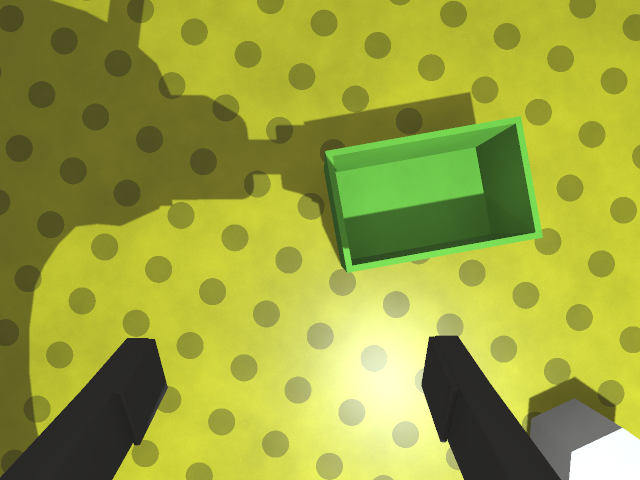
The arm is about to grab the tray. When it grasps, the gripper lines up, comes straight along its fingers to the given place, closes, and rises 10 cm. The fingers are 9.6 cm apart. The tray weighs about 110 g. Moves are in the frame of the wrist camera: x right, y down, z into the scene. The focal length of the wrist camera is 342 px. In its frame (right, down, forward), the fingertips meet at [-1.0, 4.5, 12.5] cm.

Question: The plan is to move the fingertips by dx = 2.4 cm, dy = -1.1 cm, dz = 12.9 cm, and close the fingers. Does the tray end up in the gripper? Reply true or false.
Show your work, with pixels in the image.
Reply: Open fingertips: [274, 286] and [403, 284]
Their height above the table: 2.1 cm
Way in: clear.
Between the pads: nothing. They close 0.4 cm to the side of it.
Answer: false

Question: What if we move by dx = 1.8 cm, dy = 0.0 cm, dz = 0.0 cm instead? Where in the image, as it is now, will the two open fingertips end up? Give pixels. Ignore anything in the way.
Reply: [212, 363] and [475, 361]
